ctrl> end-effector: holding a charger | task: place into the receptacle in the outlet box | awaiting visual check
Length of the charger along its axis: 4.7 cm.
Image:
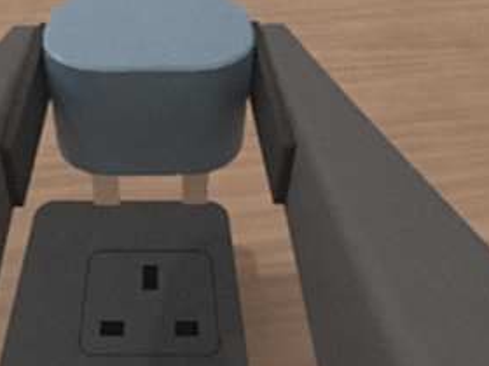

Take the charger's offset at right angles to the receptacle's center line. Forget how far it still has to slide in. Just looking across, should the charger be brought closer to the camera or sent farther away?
closer
